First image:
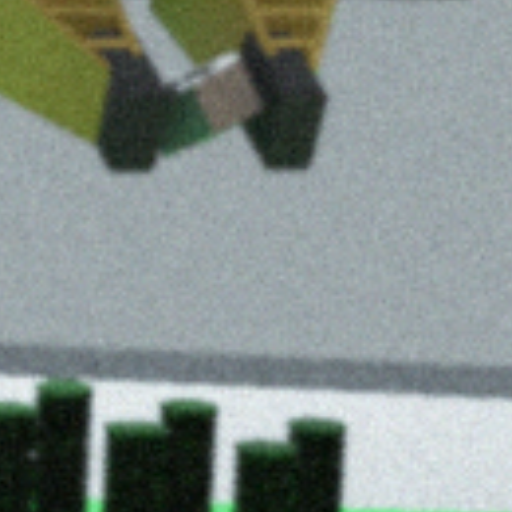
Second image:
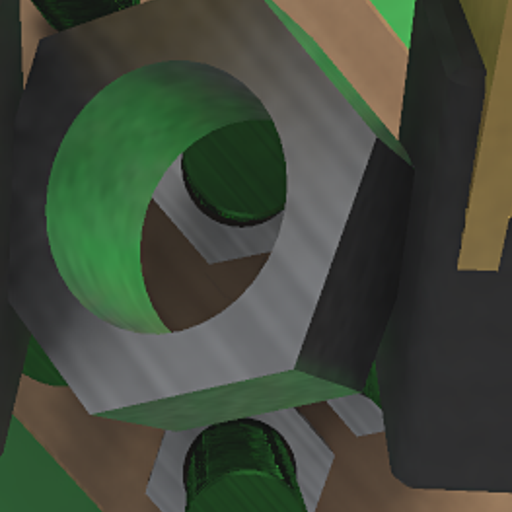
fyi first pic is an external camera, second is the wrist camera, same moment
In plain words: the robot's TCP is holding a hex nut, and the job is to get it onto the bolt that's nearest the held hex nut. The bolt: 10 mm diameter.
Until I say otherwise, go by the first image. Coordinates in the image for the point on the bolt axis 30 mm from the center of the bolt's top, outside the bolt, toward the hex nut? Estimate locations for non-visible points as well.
[199, 207]
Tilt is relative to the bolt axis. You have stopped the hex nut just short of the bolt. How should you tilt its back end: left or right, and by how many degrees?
Right, 28°
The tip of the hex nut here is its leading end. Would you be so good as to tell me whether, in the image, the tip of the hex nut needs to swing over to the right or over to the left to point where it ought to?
It needs to swing 28° over to the left.
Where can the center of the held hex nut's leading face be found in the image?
[211, 132]
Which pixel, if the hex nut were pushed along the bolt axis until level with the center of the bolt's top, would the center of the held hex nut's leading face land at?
[196, 412]
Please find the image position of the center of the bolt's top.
[189, 403]
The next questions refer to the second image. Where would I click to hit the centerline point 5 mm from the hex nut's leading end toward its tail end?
[199, 217]
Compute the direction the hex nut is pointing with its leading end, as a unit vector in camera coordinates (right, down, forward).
[0.41, -0.03, 0.91]
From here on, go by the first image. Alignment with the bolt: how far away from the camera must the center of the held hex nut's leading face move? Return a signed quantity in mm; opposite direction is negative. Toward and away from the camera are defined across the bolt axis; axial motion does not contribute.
6
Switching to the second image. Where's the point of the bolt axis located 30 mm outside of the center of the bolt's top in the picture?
[265, 119]
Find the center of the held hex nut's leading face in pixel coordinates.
[245, 241]
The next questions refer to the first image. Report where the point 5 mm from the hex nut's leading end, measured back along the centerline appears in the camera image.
[197, 101]
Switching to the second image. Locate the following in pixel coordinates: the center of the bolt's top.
[250, 149]
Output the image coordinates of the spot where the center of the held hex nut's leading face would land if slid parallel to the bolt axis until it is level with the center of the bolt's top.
[231, 236]
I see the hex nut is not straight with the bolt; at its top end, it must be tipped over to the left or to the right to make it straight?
It must be tipped to the right.
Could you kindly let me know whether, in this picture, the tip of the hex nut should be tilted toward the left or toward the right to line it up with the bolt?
The tip should be tilted toward the left.
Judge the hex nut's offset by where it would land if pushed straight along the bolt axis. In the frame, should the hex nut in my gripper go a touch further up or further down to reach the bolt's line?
up
